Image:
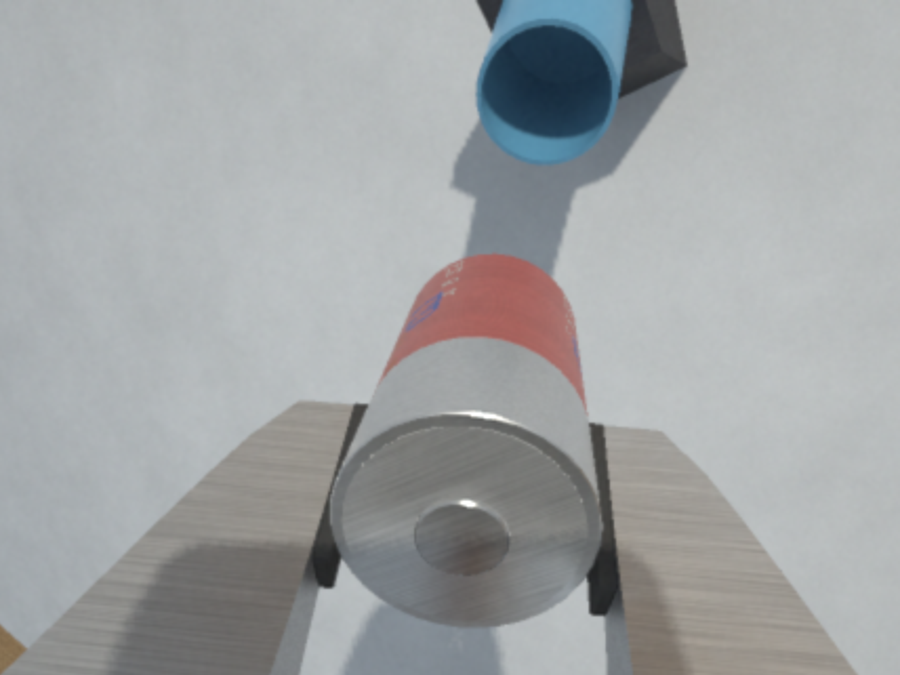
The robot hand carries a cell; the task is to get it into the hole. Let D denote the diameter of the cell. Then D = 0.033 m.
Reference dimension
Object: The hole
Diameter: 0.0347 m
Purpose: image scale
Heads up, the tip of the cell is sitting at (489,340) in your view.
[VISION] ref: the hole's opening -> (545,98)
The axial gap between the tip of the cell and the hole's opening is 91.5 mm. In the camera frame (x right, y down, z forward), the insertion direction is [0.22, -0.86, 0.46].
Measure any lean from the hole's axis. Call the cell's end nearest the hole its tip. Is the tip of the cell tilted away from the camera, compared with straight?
Yes

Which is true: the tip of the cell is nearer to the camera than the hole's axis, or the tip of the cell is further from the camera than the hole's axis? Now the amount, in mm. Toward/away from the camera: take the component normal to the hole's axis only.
5 mm nearer

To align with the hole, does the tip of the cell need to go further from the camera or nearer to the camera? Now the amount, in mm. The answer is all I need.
5 mm further

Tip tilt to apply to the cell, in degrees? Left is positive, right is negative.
-2°

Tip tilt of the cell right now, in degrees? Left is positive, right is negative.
+2°

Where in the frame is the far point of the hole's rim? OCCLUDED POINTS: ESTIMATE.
(530,158)

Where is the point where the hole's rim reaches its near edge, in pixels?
(562,26)

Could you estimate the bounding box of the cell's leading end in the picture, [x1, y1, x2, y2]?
[407, 253, 576, 415]

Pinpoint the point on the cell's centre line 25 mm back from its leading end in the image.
(481,398)

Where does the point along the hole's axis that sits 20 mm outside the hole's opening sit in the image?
(533,143)

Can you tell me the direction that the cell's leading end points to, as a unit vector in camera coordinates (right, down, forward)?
[0.13, -0.59, 0.80]

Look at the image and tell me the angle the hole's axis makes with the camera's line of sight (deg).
29

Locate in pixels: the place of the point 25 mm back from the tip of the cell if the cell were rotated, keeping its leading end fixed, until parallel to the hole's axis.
(464,444)

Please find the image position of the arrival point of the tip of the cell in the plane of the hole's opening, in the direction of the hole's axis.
(553,81)

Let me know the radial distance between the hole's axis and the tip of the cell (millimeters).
5
